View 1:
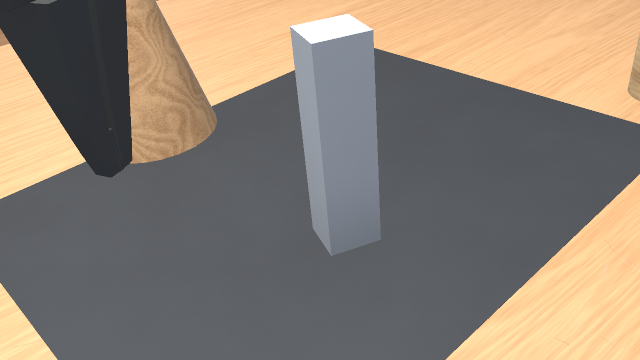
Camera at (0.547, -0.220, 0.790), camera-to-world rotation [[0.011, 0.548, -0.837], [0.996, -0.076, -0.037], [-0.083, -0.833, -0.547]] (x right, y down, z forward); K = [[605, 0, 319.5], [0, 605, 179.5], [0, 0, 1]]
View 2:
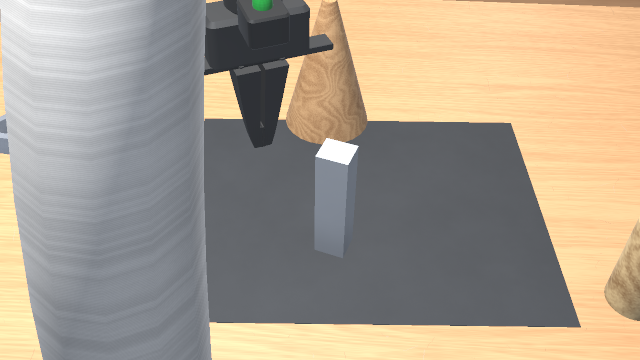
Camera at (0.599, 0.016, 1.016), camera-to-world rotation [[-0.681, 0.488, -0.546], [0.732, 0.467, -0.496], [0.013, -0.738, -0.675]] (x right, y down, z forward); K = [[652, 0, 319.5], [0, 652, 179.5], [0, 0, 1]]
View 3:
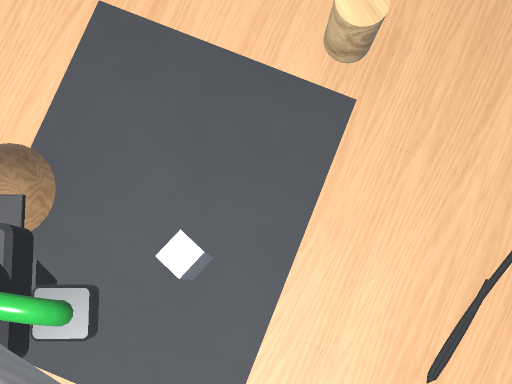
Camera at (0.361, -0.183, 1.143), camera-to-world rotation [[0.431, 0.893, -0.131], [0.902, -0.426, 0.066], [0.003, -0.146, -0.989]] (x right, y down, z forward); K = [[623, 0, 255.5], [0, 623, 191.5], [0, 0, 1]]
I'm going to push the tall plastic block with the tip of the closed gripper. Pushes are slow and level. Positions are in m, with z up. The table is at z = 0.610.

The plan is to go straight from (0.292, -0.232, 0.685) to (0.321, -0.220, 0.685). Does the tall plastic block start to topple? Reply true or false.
true
